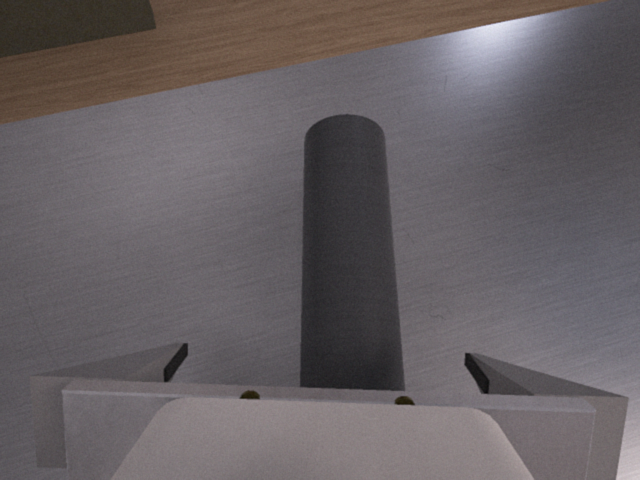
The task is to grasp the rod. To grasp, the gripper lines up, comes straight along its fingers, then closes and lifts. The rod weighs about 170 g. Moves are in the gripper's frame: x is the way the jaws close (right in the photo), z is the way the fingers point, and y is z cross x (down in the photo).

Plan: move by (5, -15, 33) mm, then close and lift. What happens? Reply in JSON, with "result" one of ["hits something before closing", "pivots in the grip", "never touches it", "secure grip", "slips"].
{"result": "slips"}

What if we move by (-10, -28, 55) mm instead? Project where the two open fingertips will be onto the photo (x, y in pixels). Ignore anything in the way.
(201, 238) and (409, 245)

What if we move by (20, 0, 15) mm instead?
(254, 333) and (505, 342)

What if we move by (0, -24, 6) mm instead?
(192, 275) and (464, 284)

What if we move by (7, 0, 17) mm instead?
(220, 331) and (469, 340)

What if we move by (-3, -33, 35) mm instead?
(205, 236) and (435, 244)

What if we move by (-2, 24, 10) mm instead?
(191, 399) and (443, 409)

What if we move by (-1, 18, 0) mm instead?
(187, 398) and (457, 408)
